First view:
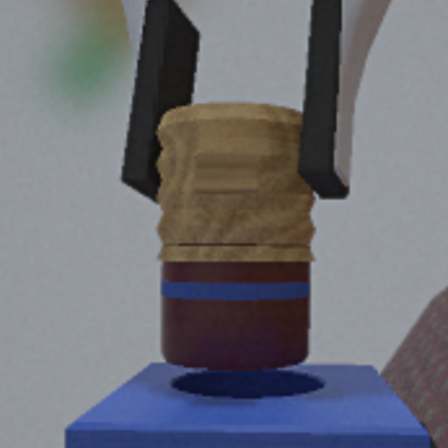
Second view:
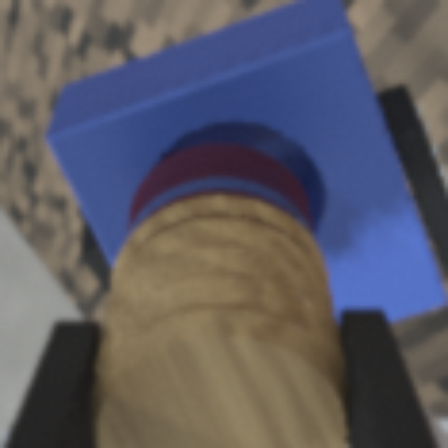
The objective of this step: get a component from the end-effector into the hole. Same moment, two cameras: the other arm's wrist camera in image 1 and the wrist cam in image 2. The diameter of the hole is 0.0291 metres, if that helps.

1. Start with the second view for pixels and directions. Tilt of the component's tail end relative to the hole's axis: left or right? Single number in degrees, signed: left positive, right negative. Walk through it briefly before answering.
Tip at [219, 219]
30 mm back along its center line: [220, 343]
If it were straight, that would be at [220, 343]
The difference has a component of 0.0 px right
At about 7.72 px/mm, that's 0.0 / 7.72 = 0.0 mm
Its tail end leans asin(0.0 / 30) = 0° that way
Answer: 0
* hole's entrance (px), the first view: [248, 381]
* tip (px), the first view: [235, 358]
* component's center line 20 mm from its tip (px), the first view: [236, 254]
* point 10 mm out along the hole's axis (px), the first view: [248, 329]
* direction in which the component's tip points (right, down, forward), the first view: [-0.01, 1.00, 0.00]
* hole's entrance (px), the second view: [235, 203]
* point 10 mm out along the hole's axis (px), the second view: [236, 237]
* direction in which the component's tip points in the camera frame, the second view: [-0.02, -0.39, 0.92]
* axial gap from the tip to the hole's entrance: 4.3 mm
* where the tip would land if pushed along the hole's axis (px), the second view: [219, 204]
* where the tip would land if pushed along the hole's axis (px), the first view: [235, 380]
